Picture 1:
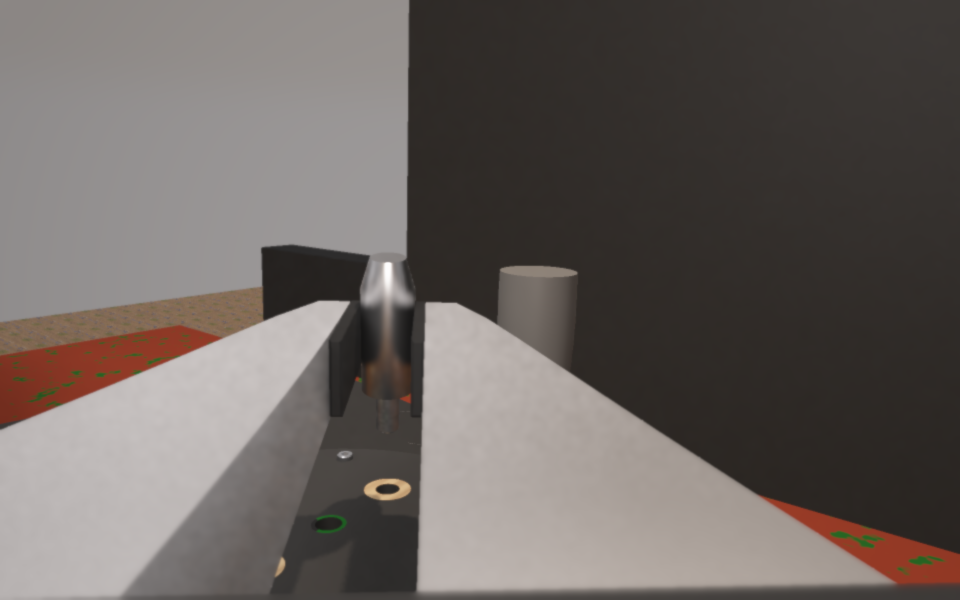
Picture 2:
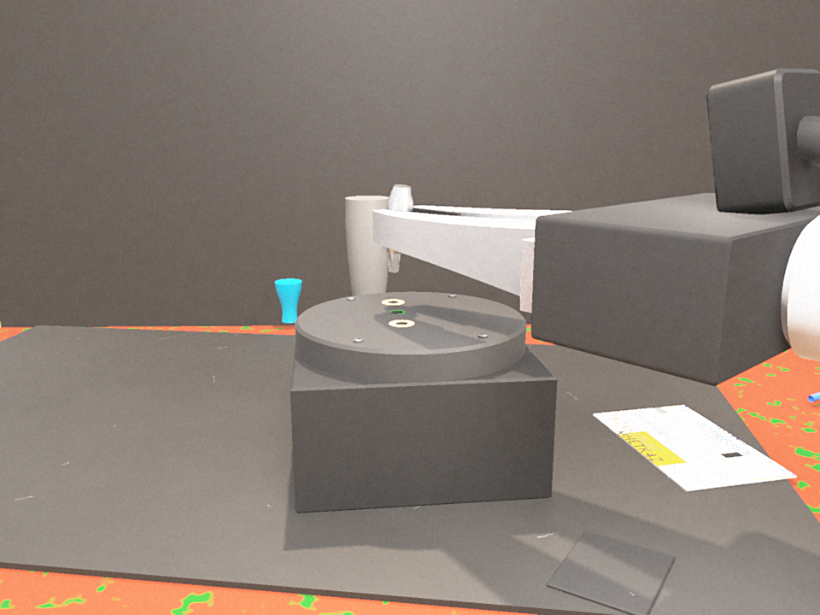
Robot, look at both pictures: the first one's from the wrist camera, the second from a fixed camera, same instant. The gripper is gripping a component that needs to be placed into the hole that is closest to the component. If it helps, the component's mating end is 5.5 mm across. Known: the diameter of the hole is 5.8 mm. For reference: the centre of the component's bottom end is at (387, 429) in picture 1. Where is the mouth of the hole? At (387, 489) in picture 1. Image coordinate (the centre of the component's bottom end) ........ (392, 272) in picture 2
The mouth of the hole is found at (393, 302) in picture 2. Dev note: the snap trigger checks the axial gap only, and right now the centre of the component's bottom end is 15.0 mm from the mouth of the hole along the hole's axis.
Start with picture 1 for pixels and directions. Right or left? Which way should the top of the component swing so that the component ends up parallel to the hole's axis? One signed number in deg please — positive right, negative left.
0

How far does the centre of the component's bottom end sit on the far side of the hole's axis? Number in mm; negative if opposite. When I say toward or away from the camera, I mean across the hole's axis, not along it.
0.1

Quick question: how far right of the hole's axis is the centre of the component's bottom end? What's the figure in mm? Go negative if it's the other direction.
0.0

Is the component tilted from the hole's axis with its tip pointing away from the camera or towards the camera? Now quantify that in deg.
9 deg away

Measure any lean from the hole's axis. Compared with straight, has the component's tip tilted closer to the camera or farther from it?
Farther from the camera.
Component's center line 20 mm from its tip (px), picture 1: (387, 351)
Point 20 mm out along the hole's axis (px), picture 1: (387, 409)
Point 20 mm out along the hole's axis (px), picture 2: (392, 261)
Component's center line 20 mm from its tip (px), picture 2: (397, 232)
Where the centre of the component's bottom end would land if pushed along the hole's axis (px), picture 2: (393, 302)
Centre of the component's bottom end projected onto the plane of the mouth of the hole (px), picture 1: (387, 488)
